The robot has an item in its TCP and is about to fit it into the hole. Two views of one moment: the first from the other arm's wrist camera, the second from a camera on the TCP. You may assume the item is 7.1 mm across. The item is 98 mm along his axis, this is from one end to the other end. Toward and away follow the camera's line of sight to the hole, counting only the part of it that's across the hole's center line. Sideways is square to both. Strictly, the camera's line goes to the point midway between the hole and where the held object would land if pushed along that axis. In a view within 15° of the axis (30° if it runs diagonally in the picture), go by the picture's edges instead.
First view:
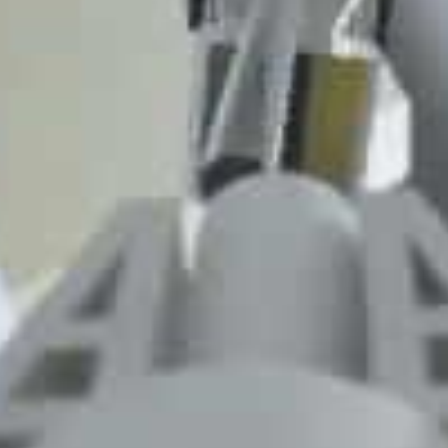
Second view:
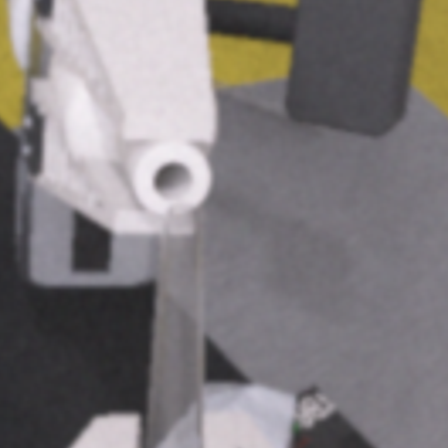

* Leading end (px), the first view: [235, 185]
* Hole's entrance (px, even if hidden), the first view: [280, 242]
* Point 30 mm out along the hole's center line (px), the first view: [292, 91]
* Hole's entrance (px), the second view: [172, 181]
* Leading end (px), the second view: [182, 219]
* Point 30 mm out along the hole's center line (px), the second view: [203, 237]
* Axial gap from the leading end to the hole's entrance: 8.9 mm
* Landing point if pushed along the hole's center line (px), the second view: [174, 203]
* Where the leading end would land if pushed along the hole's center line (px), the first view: [227, 236]
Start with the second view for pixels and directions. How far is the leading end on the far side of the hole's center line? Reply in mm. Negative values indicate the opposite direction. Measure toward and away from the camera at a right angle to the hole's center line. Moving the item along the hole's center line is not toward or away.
4.2
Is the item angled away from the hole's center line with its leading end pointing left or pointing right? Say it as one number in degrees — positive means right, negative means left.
9
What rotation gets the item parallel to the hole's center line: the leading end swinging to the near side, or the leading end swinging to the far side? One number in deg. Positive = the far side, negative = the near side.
-5
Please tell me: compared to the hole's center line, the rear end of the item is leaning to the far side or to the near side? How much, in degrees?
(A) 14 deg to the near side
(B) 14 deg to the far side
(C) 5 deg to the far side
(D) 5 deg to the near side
D
